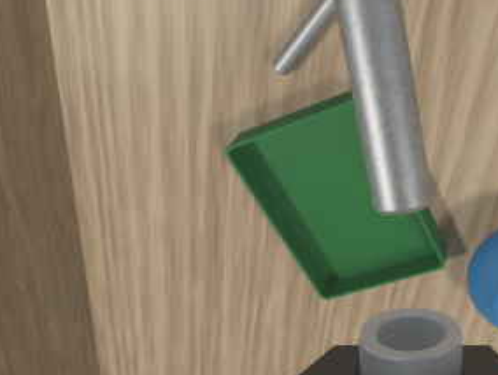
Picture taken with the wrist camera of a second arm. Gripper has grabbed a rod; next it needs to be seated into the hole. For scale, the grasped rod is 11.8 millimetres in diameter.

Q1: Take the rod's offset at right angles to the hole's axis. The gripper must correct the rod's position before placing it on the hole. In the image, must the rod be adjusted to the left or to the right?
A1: To the right
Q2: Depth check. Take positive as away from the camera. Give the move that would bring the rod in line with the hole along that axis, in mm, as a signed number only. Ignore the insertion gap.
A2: -5.0
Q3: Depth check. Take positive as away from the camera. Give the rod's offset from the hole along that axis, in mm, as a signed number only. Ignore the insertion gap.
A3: +5.0
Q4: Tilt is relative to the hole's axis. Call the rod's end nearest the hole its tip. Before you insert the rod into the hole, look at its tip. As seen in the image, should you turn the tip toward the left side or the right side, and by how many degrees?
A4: The left side, 8 degrees
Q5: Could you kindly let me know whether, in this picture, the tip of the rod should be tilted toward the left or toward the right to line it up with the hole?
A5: The tip should be tilted toward the left.
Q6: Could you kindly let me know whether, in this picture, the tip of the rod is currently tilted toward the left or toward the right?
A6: The tip is tilted toward the right.
